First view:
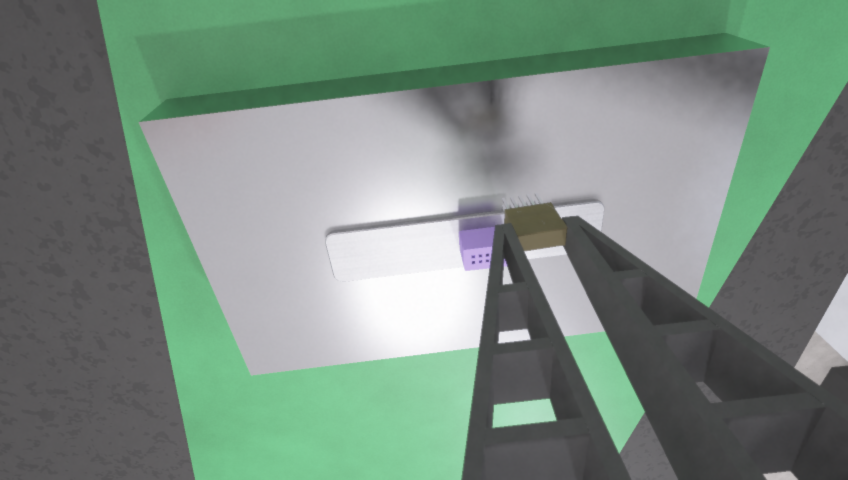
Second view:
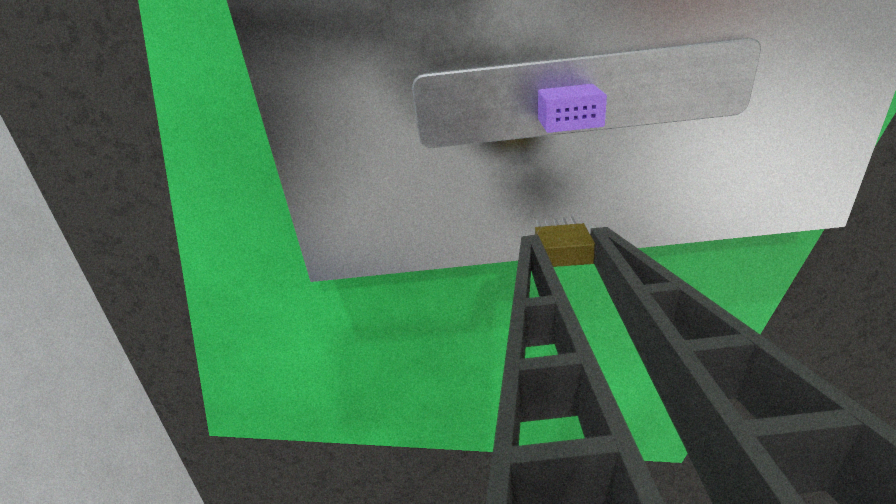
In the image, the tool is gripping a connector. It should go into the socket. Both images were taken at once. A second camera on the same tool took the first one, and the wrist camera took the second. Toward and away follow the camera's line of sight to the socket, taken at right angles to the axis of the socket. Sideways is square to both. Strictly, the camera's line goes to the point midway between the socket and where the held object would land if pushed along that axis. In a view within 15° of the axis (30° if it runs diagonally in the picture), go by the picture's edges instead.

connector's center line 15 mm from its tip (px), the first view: (535, 228)
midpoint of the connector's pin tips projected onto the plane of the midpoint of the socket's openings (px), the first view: (510, 183)
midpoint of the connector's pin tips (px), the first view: (519, 199)
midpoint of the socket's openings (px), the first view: (487, 258)
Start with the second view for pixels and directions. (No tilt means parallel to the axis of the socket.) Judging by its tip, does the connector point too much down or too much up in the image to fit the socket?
down
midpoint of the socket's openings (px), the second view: (576, 113)
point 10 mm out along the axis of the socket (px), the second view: (585, 124)
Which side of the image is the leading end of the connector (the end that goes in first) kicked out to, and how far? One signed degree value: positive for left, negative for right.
-4°
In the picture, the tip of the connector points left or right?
right
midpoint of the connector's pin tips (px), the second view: (554, 223)
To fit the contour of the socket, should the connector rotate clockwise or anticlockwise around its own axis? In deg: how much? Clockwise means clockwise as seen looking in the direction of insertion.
0°
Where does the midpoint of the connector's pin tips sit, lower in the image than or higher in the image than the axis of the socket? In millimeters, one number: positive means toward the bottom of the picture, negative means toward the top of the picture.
+29.5
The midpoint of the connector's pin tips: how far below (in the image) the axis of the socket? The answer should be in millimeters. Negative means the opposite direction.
+29.5
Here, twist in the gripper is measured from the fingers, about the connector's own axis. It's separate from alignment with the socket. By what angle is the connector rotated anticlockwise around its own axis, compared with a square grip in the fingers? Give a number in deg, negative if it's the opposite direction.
0
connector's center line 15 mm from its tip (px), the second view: (563, 246)
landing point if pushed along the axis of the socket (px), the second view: (546, 206)
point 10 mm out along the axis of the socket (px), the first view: (493, 275)
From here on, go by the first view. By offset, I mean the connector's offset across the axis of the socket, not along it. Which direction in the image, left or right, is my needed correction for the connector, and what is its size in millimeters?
Left, 16.4 mm
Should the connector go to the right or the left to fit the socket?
It should go to the left.
